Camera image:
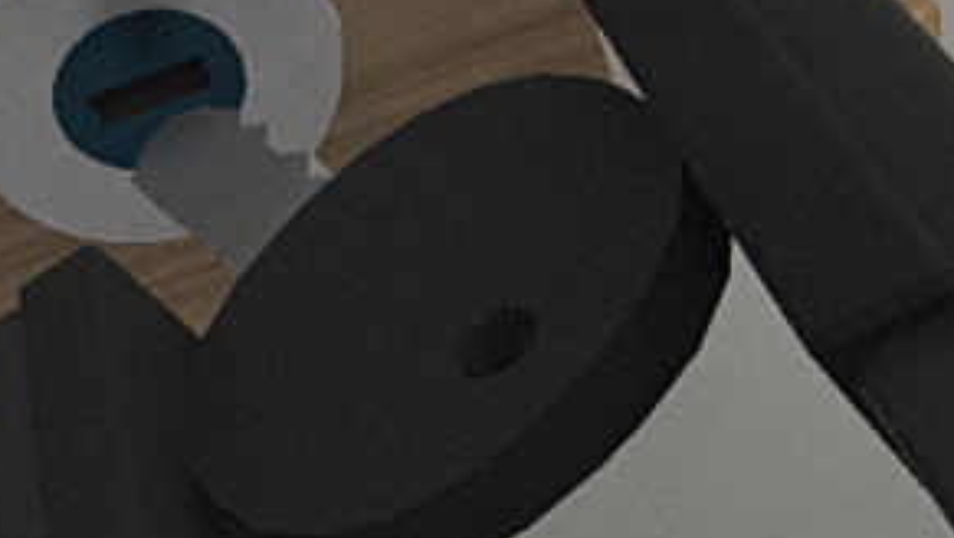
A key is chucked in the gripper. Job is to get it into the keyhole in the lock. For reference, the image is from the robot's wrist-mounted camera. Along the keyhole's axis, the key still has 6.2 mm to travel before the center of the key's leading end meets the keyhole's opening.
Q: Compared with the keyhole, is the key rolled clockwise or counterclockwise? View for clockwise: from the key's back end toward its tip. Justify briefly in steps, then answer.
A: Across its tip, its midline runs from [159, 153] to [184, 127]
Matched to the keyhole, that would run from [156, 148] to [187, 132]
So it's rolled about 18° counterclockwise
Answer: counterclockwise
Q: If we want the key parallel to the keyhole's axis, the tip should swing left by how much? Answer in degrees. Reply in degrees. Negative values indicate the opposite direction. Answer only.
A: -14
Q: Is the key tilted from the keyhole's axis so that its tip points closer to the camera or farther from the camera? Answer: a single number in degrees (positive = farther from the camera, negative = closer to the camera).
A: 20
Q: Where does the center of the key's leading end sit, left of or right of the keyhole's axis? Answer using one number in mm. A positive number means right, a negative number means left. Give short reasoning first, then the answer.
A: Tip at [172, 140], keyhole at [149, 91]
Gap along the axis ≈ 6.2 mm
Pushed straight in, it lands at [157, 91]
Its miss has a component of 7.9 px right
Scale that way ≈ 13.52 px/mm
Offset = 7.9 / 13.52 = 0.6 mm
Answer: 0.6
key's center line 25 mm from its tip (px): [313, 232]
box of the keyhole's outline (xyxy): [85, 54, 213, 128]
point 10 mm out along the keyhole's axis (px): [173, 172]
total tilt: 25°
